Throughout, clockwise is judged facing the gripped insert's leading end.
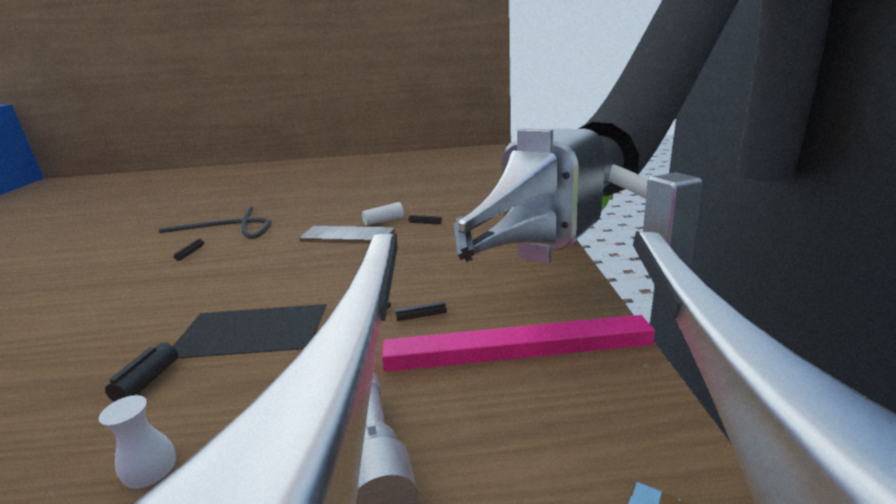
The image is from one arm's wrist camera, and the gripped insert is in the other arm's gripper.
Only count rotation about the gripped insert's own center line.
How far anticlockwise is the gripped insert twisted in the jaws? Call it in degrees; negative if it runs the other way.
18.5
